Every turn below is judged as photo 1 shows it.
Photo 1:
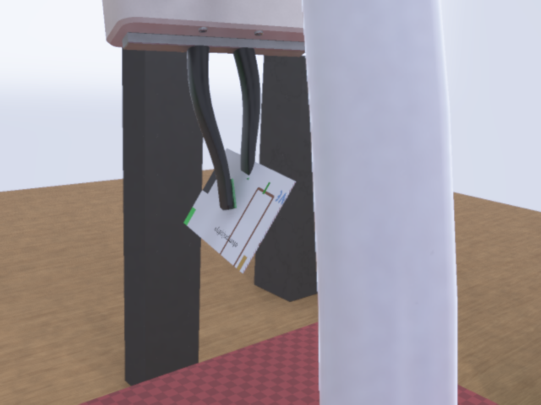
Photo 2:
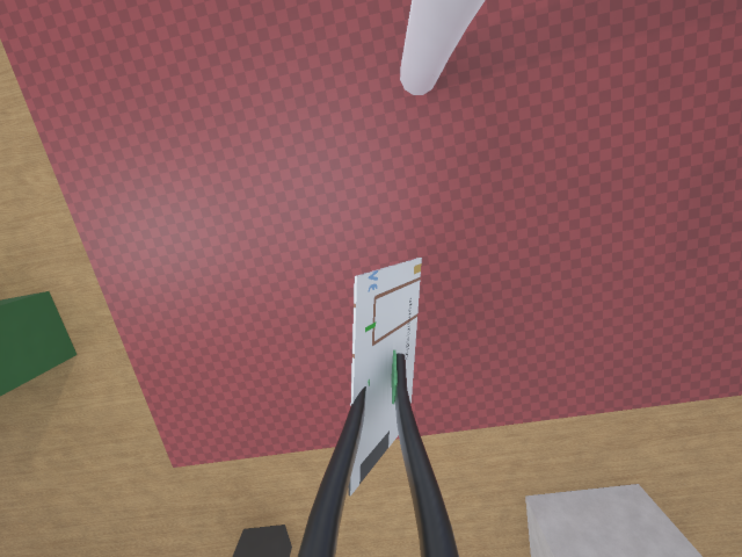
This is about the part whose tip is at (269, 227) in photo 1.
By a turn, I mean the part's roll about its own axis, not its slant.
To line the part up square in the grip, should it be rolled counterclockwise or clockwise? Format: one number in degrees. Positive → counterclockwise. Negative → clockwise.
30
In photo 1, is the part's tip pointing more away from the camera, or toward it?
toward
